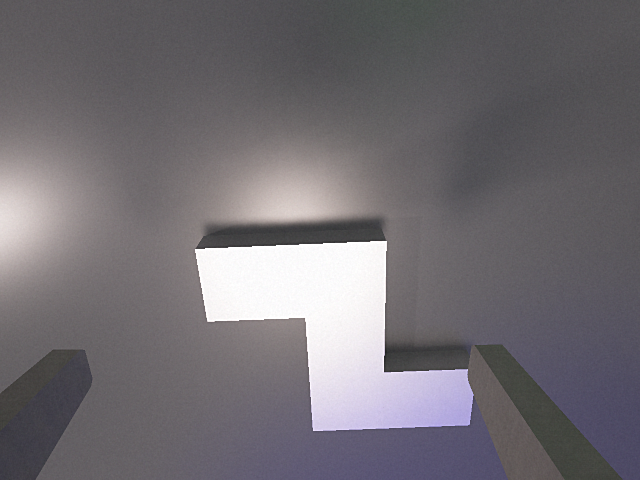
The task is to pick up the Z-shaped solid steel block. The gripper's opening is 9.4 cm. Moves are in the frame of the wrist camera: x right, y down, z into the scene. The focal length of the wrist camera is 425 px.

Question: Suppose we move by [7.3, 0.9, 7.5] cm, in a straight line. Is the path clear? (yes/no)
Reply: no

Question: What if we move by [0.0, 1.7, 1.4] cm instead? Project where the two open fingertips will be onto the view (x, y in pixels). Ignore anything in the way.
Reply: [115, 412] and [452, 408]

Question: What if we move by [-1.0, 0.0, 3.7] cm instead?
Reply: [118, 332] and [399, 328]

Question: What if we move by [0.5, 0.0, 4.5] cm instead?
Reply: [172, 327] and [439, 324]

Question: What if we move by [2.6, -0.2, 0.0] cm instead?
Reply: [195, 355] and [575, 350]
